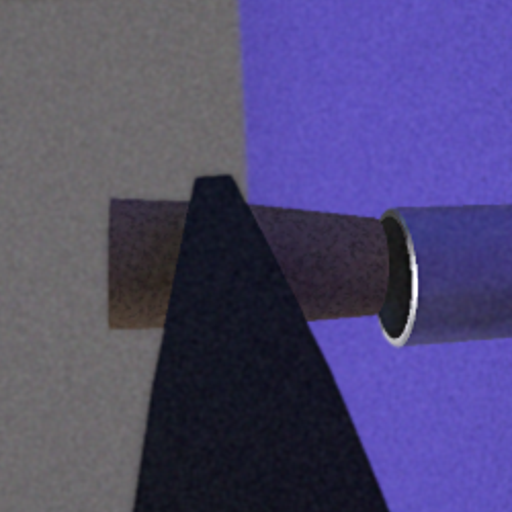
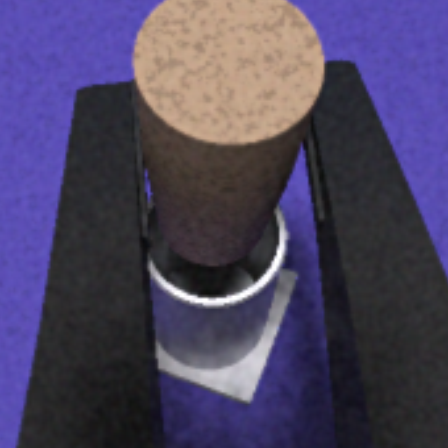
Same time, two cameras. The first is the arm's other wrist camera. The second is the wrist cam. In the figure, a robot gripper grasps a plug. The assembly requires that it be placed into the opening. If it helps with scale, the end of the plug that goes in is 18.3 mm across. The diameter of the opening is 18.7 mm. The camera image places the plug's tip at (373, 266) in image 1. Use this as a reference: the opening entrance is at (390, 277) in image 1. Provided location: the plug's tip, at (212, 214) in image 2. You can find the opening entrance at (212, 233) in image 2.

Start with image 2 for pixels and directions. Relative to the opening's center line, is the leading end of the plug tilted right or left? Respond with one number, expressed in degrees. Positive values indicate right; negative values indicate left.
-2
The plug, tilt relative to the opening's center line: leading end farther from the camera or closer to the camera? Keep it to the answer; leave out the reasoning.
Closer
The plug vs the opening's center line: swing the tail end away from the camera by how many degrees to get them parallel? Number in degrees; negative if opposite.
-3
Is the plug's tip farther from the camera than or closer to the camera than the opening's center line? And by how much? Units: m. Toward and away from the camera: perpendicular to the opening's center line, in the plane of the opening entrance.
0.0019 m farther
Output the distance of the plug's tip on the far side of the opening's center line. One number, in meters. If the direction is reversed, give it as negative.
0.0019
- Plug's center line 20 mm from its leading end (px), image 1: (244, 265)
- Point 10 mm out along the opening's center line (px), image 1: (328, 280)
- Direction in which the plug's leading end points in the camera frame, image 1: [1.00, 0.01, 0.00]
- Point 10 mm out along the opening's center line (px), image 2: (213, 208)
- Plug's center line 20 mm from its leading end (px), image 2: (219, 148)
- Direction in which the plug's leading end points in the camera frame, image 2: [0.04, 0.47, 0.88]
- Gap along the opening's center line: 0.0026 m
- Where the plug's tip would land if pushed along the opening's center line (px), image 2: (211, 221)
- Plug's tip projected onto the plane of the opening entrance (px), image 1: (389, 265)
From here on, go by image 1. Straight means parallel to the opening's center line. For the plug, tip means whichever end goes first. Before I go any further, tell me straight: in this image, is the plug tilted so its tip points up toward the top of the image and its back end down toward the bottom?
No
